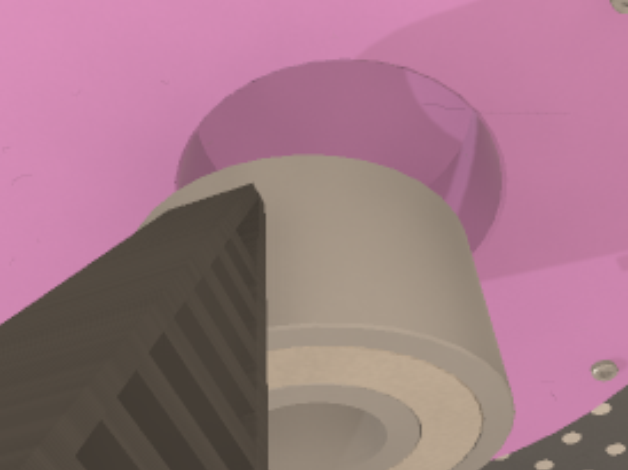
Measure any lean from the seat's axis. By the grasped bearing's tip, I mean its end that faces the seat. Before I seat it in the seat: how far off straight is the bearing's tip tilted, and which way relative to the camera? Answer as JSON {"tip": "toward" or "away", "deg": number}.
{"tip": "toward", "deg": 7}
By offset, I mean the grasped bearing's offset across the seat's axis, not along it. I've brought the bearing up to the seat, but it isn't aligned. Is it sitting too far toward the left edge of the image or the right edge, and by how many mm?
The left edge, 6.2 mm
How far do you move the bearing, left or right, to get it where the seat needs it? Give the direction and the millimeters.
6.2 mm right
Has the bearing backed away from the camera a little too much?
Yes
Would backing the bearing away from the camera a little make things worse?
Yes
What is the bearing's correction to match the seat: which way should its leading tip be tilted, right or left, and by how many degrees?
Right, 3 degrees
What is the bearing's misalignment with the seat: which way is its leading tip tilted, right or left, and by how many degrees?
Left, 3 degrees
